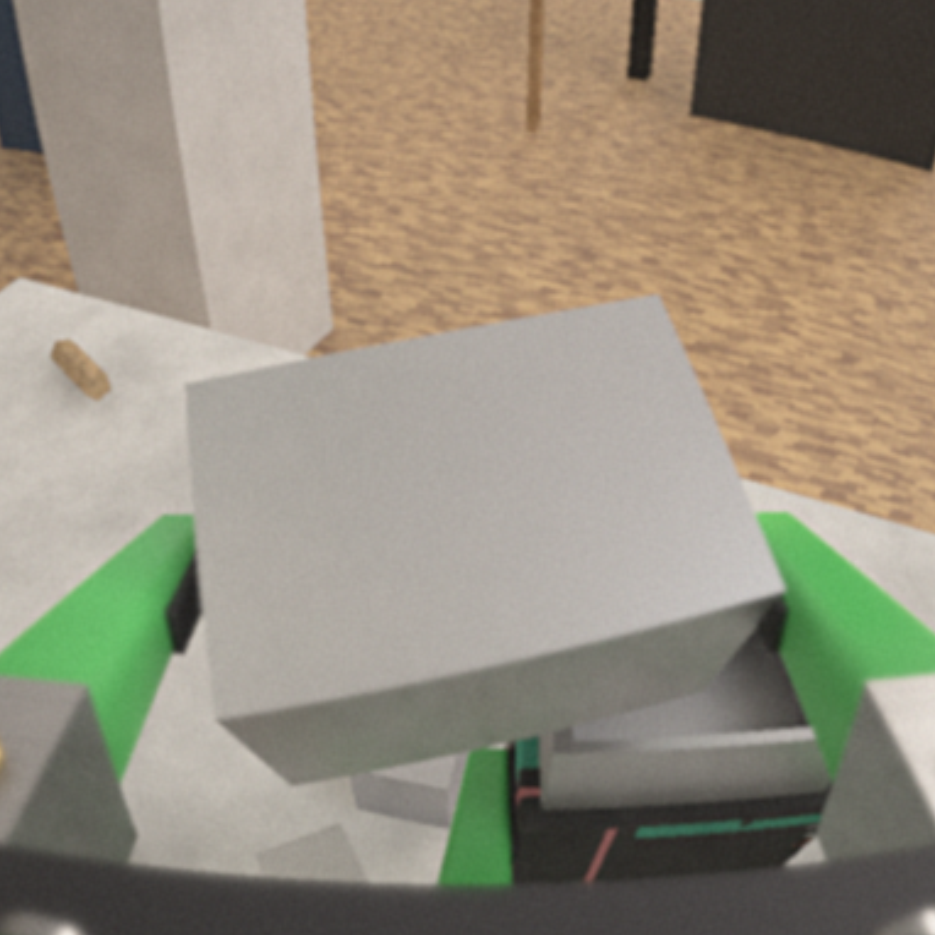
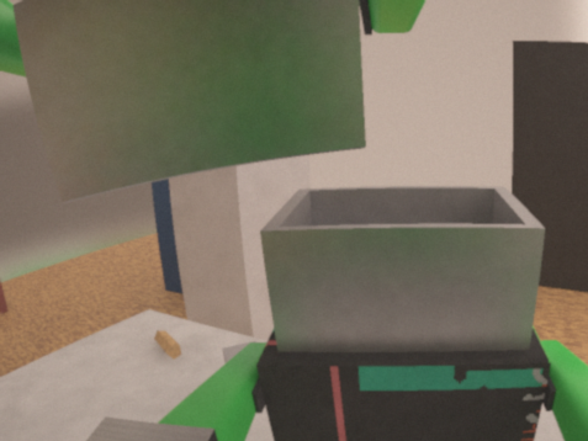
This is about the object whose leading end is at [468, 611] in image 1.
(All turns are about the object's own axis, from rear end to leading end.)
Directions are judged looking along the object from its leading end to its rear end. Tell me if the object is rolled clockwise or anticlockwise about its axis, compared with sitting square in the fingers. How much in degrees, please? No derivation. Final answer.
13 degrees clockwise
